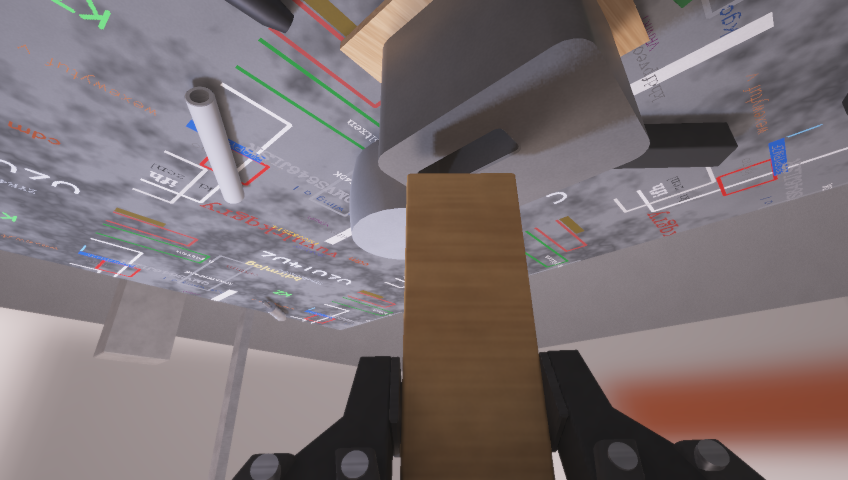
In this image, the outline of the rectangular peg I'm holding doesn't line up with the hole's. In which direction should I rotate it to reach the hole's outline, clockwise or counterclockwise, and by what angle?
Counterclockwise, 41°.
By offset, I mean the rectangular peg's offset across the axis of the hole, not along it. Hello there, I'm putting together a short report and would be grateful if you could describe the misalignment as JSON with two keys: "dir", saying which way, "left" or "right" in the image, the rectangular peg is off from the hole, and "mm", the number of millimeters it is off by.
{"dir": "left", "mm": 2}
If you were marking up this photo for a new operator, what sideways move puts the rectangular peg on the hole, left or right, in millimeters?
Right, 2 mm
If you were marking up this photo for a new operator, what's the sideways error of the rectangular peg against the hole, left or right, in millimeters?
Left, 2 mm
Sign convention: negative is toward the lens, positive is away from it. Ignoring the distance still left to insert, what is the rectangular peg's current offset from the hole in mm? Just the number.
-4
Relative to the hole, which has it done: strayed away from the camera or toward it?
toward
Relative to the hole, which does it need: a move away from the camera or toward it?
away
